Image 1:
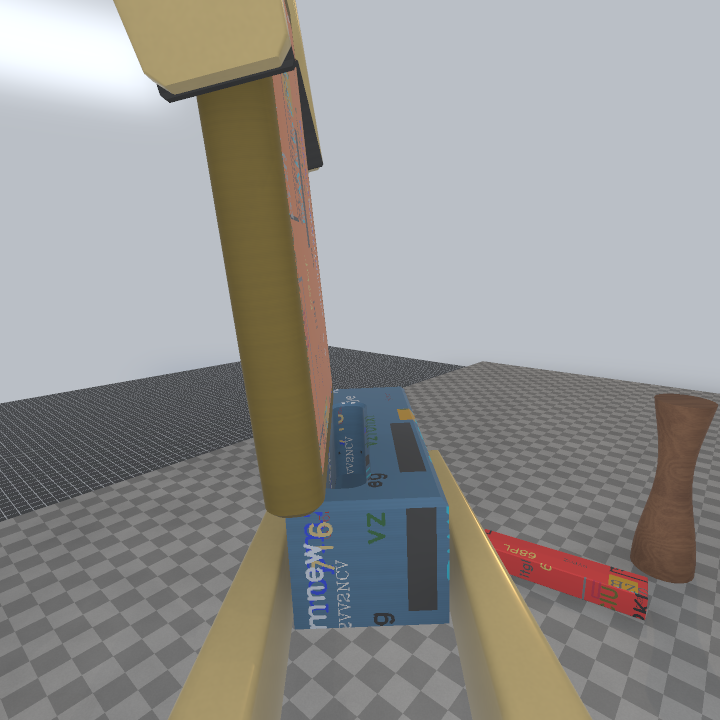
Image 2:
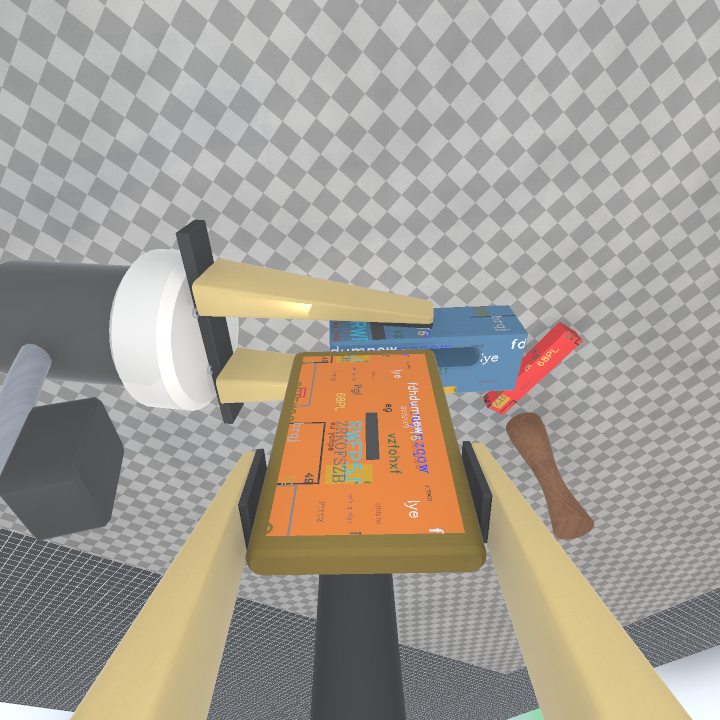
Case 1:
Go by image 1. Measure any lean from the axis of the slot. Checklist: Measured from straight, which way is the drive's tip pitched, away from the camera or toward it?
The tip is pitched 3° away from the camera.
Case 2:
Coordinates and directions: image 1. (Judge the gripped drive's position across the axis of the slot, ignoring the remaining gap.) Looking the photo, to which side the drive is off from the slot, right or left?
Left
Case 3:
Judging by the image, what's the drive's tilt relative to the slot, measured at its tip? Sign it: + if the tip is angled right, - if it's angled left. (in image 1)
3°
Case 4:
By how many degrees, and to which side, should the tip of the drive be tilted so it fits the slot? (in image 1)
3° to the left
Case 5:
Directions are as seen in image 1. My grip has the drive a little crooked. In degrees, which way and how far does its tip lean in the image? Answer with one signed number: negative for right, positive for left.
-3°
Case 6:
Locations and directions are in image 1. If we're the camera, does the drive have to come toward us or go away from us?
away from us
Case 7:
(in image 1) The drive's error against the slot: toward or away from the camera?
Toward
